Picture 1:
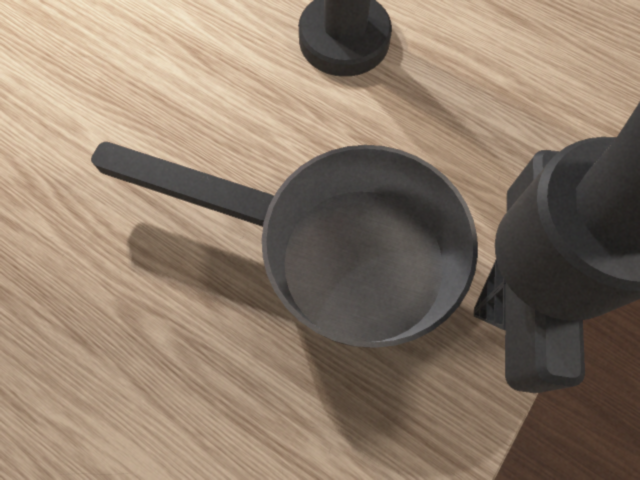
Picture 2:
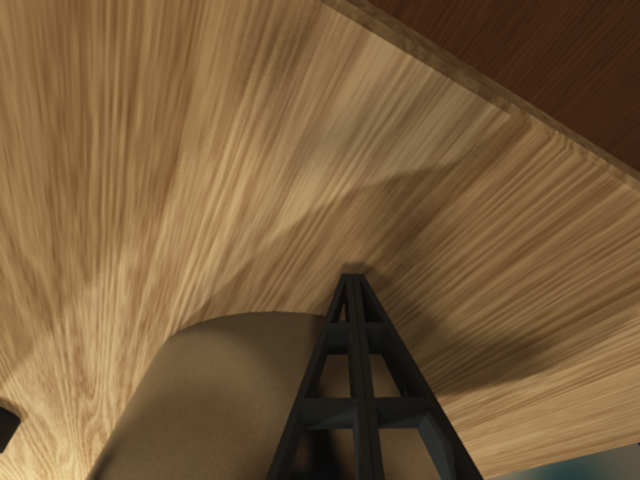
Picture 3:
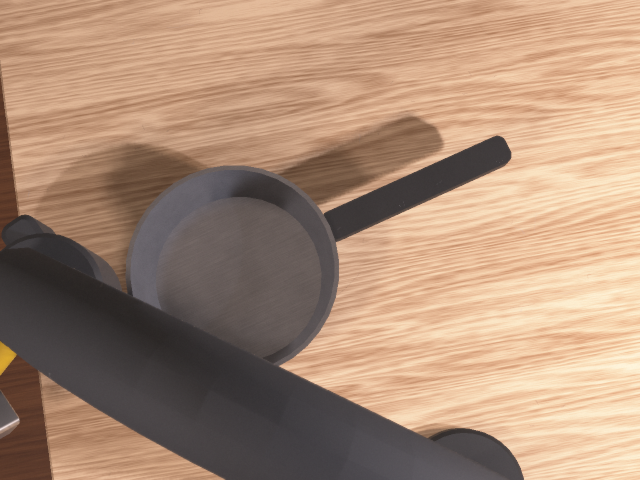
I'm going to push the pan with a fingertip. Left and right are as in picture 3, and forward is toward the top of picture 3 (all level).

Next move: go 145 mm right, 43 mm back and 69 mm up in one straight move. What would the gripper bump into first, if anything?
The pan
